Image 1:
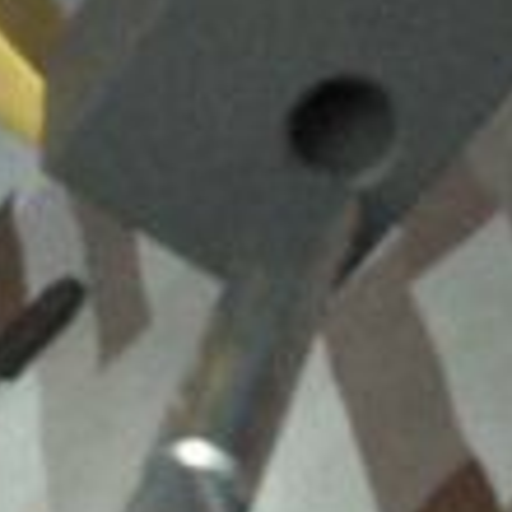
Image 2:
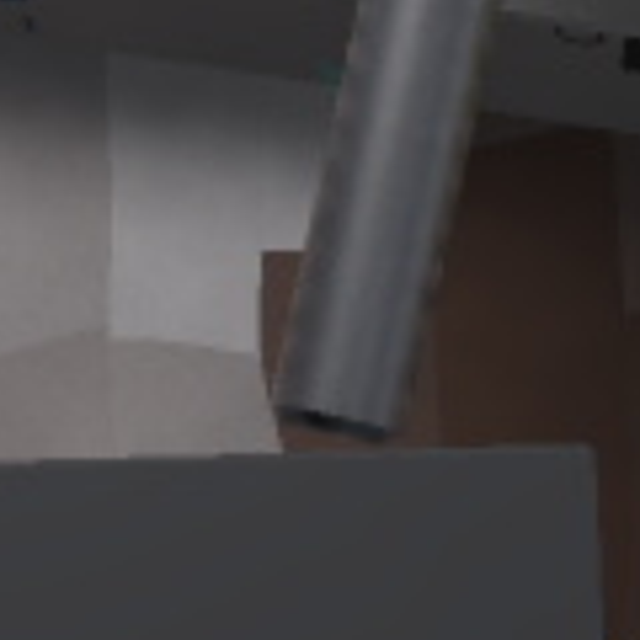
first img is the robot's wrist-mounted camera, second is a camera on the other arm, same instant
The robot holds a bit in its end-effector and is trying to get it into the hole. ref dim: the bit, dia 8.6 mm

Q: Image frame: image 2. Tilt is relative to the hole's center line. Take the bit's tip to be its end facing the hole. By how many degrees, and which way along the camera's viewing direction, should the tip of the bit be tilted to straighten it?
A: 11° toward the camera

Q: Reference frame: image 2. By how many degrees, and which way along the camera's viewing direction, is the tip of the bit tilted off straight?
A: 11° away from the camera

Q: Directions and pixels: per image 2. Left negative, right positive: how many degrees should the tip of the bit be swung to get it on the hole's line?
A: 15°

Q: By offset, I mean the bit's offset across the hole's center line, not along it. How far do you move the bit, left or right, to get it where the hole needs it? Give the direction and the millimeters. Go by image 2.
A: 5.0 mm left

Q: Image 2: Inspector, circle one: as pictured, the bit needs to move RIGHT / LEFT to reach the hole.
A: Left
